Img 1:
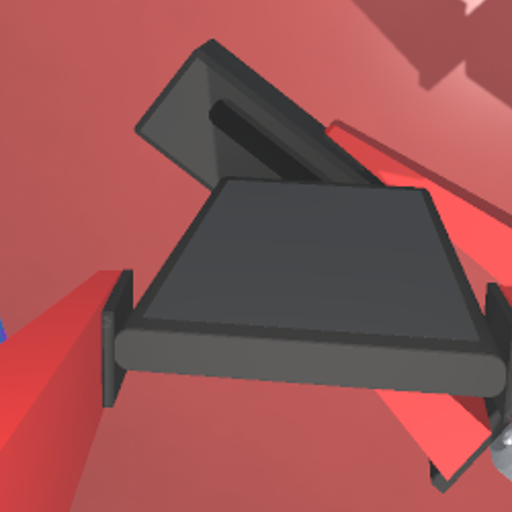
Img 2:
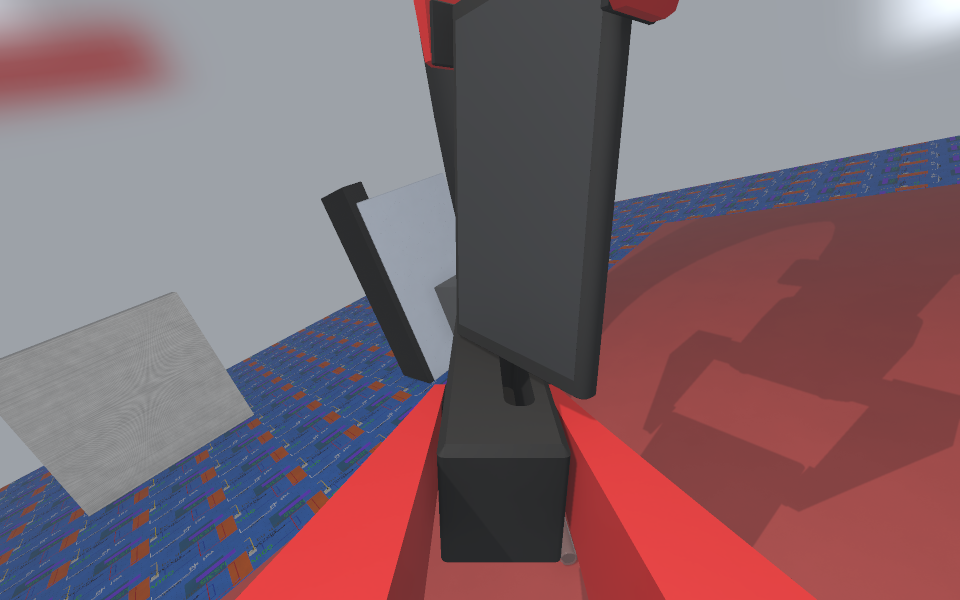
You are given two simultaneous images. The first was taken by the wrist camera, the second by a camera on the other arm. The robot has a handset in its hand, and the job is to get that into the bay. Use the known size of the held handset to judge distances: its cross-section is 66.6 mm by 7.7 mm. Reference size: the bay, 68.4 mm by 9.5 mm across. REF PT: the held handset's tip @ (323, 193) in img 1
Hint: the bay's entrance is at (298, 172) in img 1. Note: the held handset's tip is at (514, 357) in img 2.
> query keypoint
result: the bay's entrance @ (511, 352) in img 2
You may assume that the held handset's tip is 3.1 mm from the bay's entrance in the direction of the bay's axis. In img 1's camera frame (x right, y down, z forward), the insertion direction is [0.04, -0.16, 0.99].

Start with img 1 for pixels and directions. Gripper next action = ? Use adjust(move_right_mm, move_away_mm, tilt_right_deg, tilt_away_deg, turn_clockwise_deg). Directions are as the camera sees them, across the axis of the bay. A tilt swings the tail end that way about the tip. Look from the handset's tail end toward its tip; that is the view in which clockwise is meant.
adjust(-8.0, -6.0, 2, 2, 36)

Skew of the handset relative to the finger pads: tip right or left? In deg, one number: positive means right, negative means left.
4

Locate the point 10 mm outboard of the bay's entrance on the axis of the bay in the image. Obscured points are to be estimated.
(297, 180)

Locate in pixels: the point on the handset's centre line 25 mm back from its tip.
(321, 215)

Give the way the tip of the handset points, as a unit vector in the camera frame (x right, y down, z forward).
[0.08, -0.13, 0.99]

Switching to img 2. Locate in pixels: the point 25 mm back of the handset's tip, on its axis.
(516, 289)

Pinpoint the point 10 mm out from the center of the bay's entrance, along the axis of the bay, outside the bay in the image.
(511, 328)

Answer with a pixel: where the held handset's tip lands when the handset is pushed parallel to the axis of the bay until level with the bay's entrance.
(514, 365)

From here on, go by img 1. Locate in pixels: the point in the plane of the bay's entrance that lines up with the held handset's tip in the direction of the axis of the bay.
(323, 190)
